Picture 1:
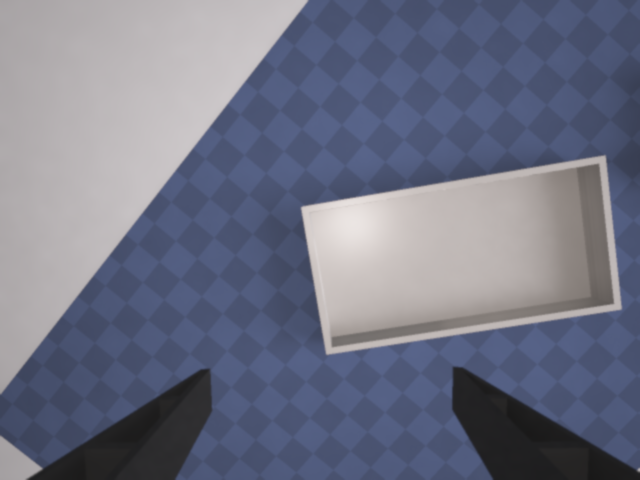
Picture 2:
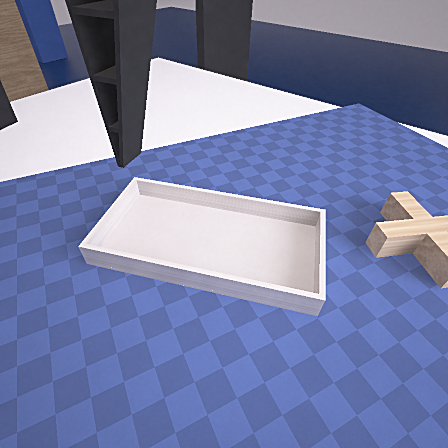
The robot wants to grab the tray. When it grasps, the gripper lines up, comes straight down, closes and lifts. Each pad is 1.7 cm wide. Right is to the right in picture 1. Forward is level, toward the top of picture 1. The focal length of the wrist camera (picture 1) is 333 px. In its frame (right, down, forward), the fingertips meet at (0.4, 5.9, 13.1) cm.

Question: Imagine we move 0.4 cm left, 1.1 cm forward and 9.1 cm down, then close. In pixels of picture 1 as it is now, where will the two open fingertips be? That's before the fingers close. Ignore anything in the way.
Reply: (252, 302) and (394, 300)

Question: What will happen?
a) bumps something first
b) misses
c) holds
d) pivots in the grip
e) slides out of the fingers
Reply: c

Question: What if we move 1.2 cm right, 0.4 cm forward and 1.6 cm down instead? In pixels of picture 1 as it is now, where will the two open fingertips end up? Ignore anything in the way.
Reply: (251, 362) and (467, 360)

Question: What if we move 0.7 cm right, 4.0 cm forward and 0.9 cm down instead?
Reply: (233, 286) and (463, 283)

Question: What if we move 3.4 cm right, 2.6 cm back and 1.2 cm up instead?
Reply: (294, 477) and (558, 477)
